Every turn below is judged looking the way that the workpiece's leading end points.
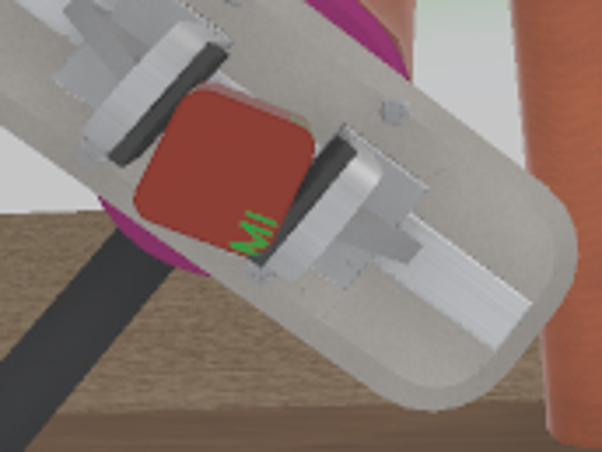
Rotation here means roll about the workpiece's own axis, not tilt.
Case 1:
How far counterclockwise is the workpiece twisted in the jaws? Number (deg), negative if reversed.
-15
